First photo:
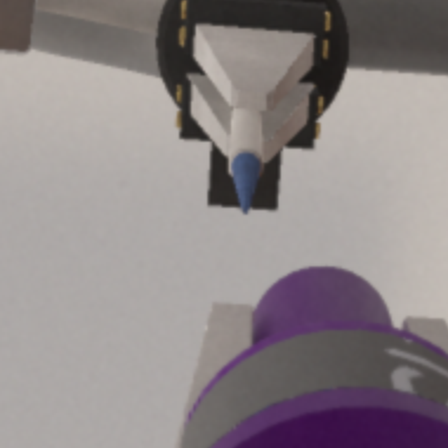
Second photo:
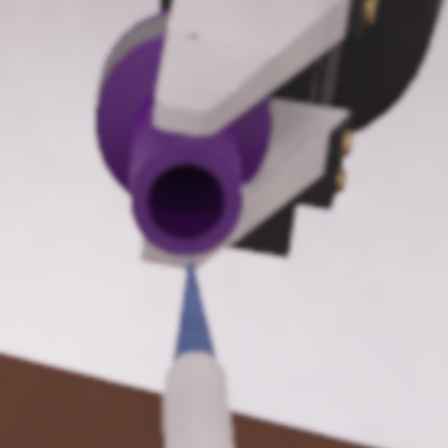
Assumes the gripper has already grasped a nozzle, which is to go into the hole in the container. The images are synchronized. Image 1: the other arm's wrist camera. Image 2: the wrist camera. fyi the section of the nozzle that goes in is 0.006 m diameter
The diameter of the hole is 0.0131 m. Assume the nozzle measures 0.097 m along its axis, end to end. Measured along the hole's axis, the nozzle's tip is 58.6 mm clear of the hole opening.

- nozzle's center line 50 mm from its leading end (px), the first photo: (246, 153)

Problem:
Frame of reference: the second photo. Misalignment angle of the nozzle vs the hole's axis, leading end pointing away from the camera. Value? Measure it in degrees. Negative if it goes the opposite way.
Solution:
0.4
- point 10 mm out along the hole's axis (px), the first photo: (317, 310)
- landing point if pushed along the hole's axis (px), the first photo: (241, 319)
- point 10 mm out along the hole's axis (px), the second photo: (187, 222)

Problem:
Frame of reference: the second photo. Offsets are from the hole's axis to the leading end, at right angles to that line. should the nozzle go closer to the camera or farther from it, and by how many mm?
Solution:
farther from the camera, 11 mm

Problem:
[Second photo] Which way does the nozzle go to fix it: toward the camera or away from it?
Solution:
Away from the camera, 11 mm.
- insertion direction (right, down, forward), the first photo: [0.04, 0.36, -0.93]
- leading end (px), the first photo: (245, 210)
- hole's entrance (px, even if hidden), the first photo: (321, 334)
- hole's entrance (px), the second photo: (186, 202)
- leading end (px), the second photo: (190, 266)
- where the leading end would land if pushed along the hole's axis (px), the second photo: (185, 137)

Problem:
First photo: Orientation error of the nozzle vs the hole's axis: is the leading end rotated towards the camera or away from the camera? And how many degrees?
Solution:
0.0°
